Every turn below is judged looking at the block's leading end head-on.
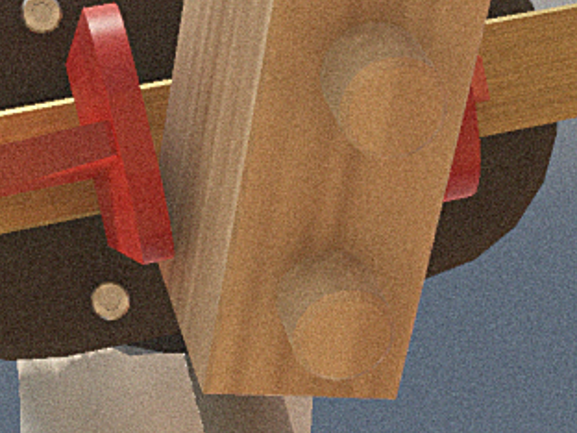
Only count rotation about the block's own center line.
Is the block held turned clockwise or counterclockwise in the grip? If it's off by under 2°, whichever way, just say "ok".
Clockwise
